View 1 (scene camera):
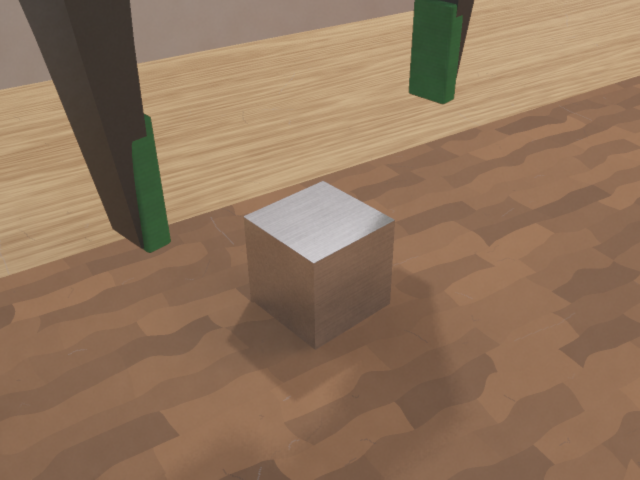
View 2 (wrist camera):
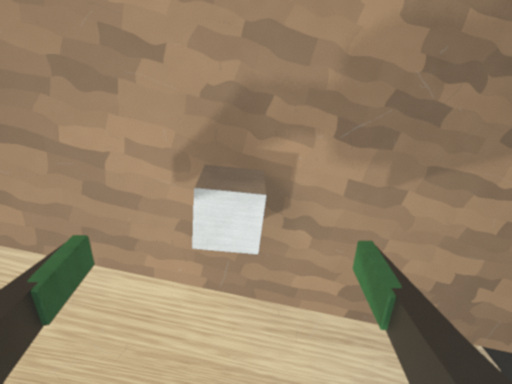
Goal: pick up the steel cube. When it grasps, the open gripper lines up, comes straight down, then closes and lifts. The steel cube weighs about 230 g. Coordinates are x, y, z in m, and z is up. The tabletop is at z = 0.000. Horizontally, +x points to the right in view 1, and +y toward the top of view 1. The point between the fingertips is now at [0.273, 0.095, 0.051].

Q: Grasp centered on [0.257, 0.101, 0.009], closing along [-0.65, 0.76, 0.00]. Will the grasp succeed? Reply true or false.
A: true
